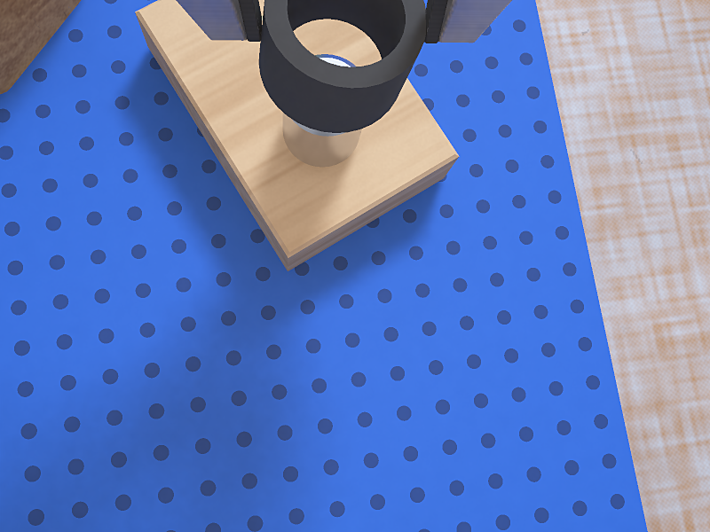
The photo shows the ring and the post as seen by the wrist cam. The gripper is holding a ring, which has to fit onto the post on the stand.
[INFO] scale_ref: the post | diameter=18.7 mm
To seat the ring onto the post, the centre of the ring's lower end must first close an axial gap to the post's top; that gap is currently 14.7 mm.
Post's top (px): (326, 91)
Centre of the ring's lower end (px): (331, 66)
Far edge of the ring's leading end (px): (340, 3)
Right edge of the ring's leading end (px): (402, 80)
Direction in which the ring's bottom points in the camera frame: [-0.17, 0.24, 0.96]
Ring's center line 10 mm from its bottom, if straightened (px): (335, 41)
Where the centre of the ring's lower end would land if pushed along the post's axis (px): (327, 96)
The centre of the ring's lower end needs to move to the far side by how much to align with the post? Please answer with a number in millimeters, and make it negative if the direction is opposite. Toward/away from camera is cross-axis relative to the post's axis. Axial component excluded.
1
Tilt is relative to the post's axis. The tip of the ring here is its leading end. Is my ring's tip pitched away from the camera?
No.
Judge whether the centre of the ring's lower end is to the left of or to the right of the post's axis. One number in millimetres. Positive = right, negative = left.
0
